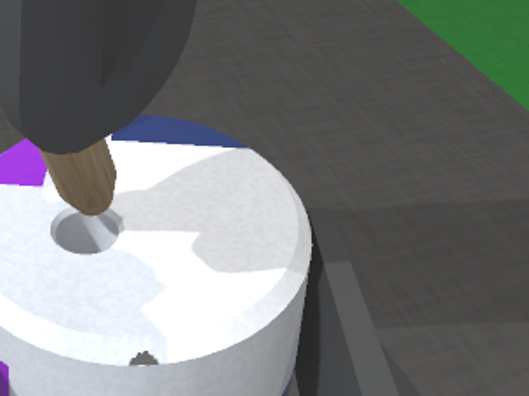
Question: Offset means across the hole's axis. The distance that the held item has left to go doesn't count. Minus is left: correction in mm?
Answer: -0.8 mm
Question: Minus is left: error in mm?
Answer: 0.8 mm
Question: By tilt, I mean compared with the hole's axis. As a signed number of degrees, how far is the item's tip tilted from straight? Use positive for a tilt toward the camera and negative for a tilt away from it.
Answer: -18.1°
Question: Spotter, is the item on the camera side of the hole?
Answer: No
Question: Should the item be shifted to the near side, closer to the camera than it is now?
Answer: Yes
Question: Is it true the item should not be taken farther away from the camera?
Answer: Yes
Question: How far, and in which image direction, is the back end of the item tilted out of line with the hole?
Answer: 12.9° to the left
